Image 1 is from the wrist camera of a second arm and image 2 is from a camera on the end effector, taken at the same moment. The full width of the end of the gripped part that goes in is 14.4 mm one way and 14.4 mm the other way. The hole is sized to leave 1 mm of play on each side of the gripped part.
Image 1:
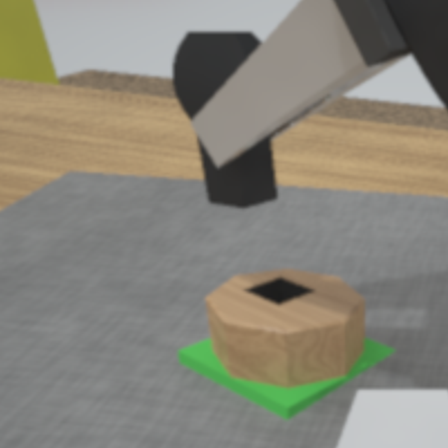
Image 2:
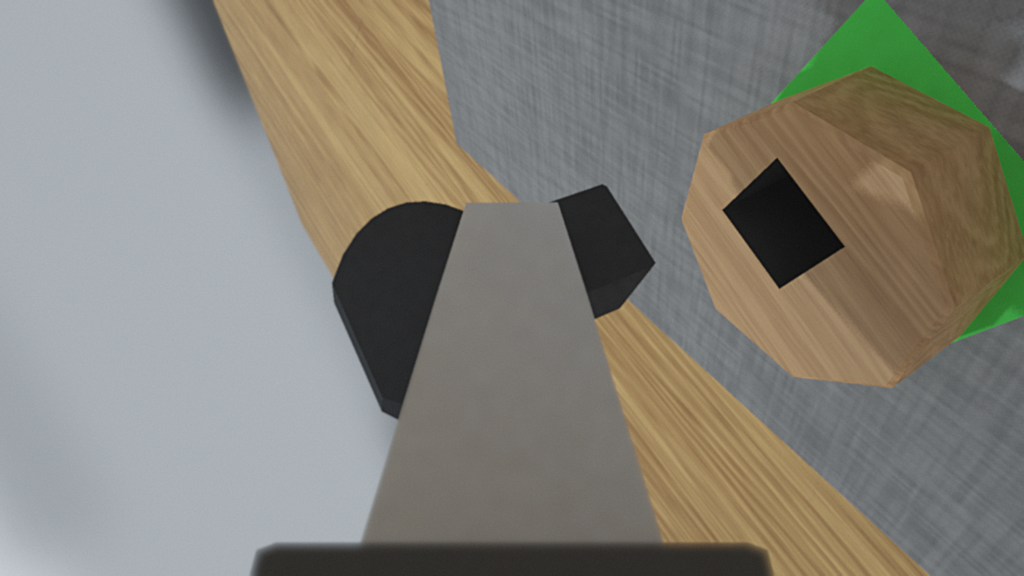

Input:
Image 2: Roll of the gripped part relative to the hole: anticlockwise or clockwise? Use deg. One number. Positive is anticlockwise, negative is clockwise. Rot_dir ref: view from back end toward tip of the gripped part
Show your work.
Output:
Across its tip, its midline runs from [593, 211] to [638, 284]
Matched to the hole, that would run from [594, 209] to [637, 286]
So it's rolled about 4° anticlockwise
=> 4
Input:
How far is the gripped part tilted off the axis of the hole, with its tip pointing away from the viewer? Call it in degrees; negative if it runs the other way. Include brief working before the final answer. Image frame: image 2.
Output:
If it were straight, the gripped part would be seen about 58° from end-on
It's seen about 60° from end-on
Its back end leans 60 - 58 = 2° away from the viewer, so its tip points toward the viewer
=> -2
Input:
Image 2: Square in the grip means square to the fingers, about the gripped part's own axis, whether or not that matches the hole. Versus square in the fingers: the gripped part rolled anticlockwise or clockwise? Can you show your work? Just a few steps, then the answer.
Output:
Across its tip, its midline runs from [593, 211] to [638, 284]
Square in the fingers, that would run from [590, 221] to [642, 275]
So it's rolled about 20° clockwise
=> Clockwise
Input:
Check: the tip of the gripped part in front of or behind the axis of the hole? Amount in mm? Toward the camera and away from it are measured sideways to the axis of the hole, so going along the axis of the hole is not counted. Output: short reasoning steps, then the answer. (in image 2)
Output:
Image 2: tip at [615, 247], hole at [778, 226]
Image 1: tip at [243, 201], hole at [279, 290]
Let g be the gap along the axis, d the offset away from image 2's camera, and s the offset downward in image 2
s ≈ -9.0 mm
In image 2 it looks 21.1 mm out along the axis: 0.72 g + 0.69 d + 0.04 s = 21.1
In image 1 it looks 25.2 mm out along the axis: 0.93 g - 0.2 d - 0.32 s = 25.2
Solving: g = 25.1 mm, d = 4.9 mm
=> Behind, 4.9 mm
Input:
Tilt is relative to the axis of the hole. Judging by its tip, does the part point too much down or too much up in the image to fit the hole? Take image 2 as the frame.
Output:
down
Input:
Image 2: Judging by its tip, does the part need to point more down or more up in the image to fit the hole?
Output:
up
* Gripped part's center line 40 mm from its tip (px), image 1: [219, 36]
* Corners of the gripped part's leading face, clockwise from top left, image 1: [210, 203], [243, 194], [276, 199], [243, 208]
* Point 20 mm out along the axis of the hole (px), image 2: [685, 278]
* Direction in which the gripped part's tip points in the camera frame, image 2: [0.87, -0.34, 0.36]
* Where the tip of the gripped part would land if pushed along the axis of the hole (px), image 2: [732, 188]
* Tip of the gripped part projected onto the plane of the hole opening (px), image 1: [251, 284]
